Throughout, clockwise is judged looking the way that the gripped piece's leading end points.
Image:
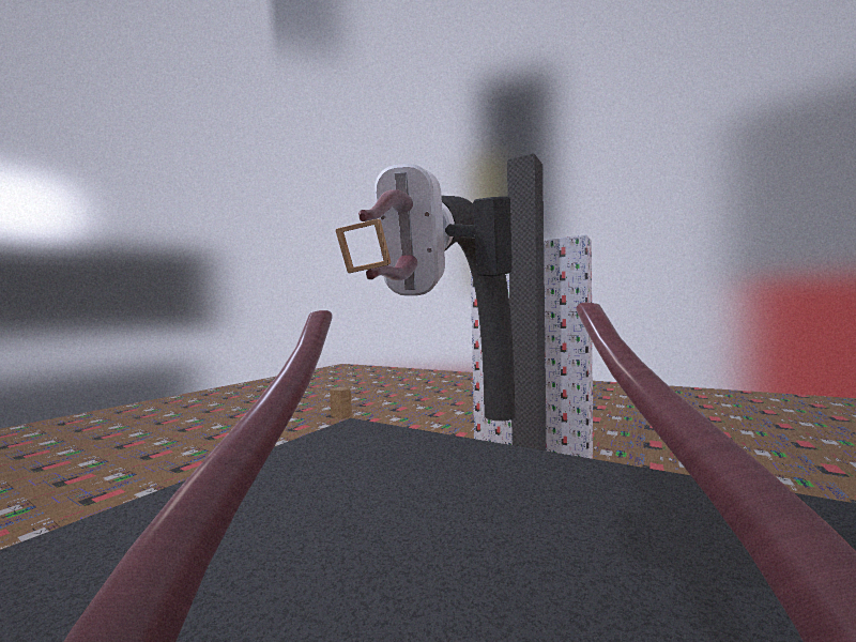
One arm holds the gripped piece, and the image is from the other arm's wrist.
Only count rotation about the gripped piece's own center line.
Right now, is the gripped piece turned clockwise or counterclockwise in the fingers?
clockwise
